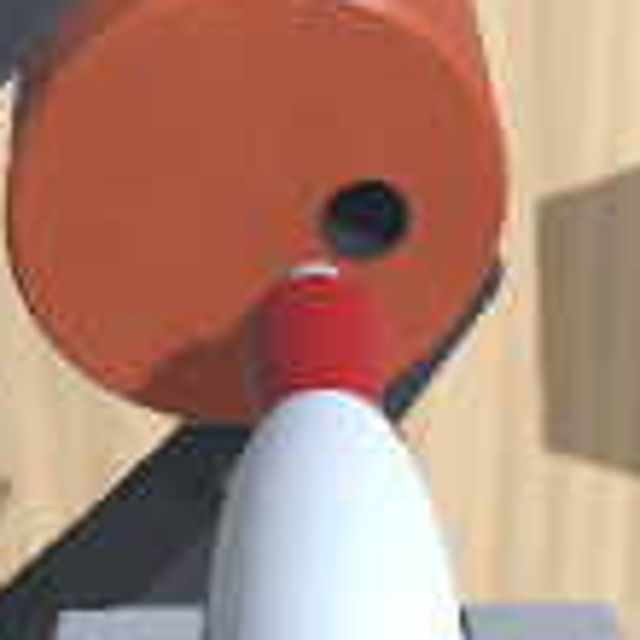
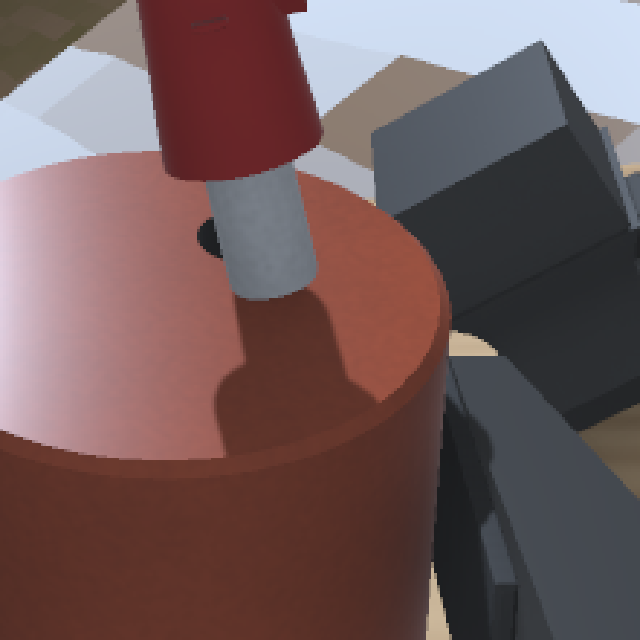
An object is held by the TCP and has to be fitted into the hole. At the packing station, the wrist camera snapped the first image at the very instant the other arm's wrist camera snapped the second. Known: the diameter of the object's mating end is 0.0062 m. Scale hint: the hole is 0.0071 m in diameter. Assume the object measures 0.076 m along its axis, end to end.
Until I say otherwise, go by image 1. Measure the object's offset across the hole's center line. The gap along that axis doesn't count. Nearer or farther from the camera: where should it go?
nearer
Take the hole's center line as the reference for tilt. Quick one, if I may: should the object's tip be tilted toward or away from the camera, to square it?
Toward
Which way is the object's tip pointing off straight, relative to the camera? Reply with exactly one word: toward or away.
away
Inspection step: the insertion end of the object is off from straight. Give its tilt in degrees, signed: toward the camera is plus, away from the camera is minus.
-16°
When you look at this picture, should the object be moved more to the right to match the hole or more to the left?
right
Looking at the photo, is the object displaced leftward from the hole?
Yes
